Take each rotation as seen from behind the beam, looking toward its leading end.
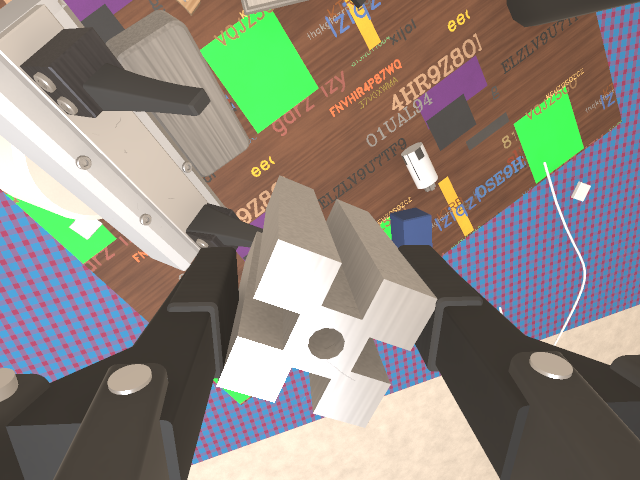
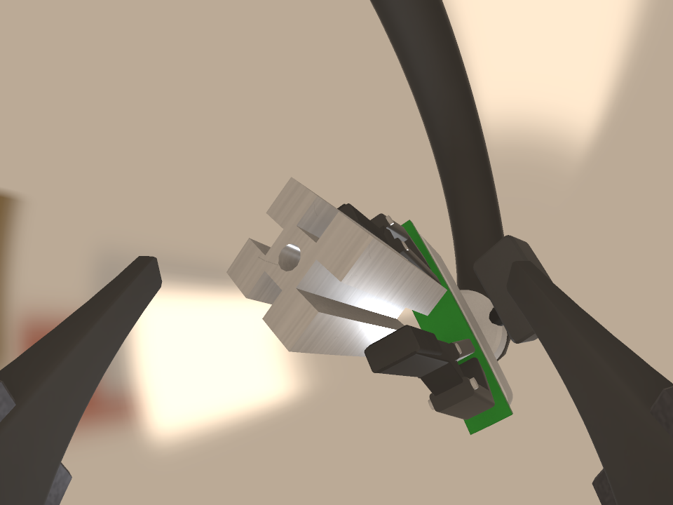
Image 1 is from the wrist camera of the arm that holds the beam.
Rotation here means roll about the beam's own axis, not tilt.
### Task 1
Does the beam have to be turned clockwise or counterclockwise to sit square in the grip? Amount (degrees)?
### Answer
23° counterclockwise
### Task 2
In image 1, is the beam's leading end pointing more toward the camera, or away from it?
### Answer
away
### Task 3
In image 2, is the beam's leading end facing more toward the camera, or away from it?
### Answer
toward
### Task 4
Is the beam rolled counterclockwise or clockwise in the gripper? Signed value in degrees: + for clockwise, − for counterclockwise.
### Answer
23
